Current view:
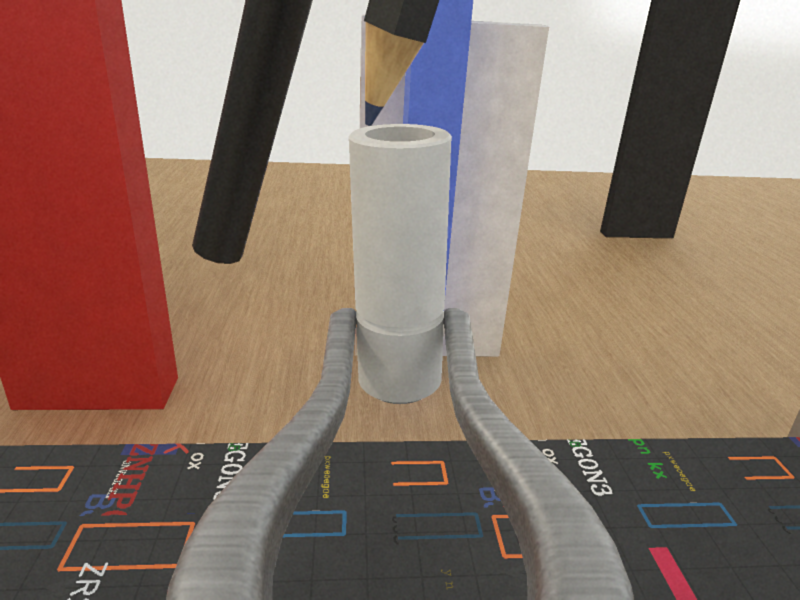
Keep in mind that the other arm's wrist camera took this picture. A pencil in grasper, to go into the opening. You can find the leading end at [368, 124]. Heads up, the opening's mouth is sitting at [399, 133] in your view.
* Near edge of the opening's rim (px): [400, 141]
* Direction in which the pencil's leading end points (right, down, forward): [-0.31, 0.80, 0.52]
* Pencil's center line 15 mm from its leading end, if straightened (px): [365, 20]
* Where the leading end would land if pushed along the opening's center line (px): [368, 134]

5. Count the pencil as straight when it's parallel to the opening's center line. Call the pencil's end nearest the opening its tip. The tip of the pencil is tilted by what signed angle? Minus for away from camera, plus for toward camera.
-6°
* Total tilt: 19°
